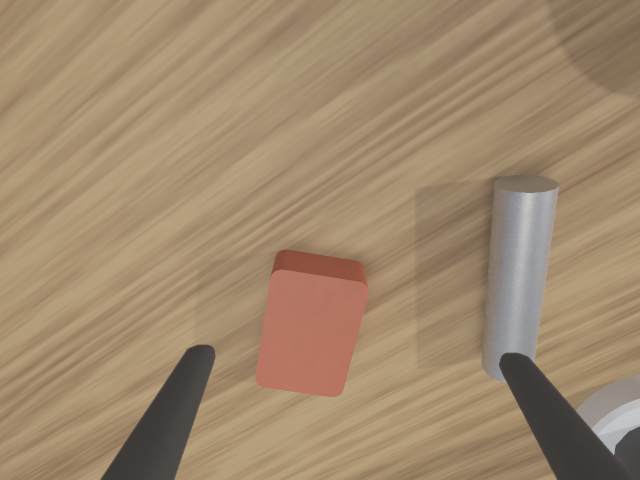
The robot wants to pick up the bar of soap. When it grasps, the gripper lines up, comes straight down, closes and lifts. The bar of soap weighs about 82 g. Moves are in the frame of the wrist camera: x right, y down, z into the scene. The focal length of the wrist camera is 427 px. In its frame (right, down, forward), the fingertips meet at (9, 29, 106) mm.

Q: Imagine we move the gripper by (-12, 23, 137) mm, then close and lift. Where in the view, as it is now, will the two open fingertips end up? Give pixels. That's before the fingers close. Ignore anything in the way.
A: (252, 329) and (376, 332)

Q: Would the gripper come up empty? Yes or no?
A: No

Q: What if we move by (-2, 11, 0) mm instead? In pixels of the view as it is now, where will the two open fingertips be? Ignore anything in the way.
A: (205, 396) and (489, 404)

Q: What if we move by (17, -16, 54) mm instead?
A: (295, 271) and (483, 276)
